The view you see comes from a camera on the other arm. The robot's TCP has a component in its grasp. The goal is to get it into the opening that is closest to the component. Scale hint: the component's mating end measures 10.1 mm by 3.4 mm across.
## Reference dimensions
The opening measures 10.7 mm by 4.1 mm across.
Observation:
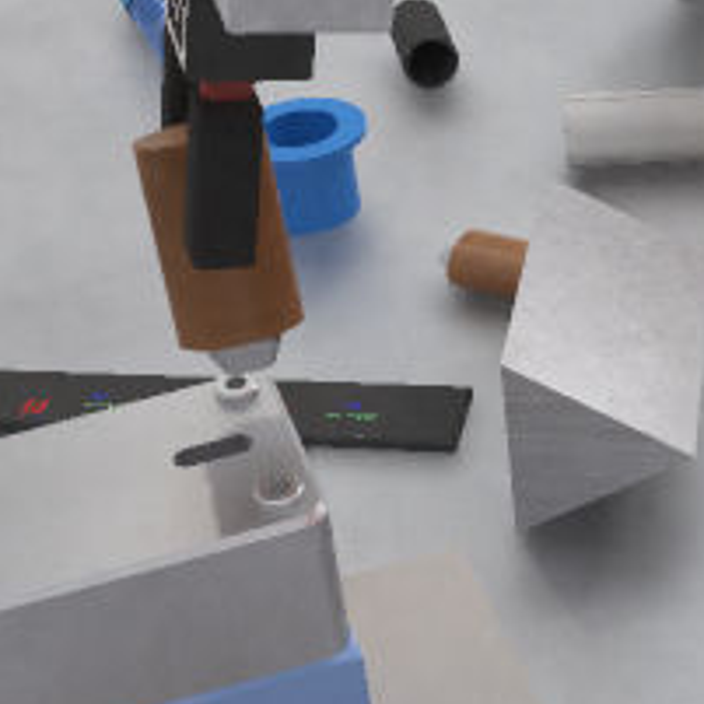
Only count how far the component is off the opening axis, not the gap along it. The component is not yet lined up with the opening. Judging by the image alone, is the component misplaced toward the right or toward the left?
Toward the right
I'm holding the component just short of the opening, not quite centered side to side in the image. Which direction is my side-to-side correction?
Leftward.
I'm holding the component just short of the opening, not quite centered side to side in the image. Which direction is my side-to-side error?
Rightward.
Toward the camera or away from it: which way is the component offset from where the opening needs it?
Away
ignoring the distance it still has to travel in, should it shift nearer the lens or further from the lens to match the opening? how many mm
nearer the lens, 8.0 mm
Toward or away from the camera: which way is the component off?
Away from the camera
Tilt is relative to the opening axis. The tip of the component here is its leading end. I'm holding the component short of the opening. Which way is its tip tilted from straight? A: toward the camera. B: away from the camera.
A
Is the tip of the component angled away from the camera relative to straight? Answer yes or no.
no
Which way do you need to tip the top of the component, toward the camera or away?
toward
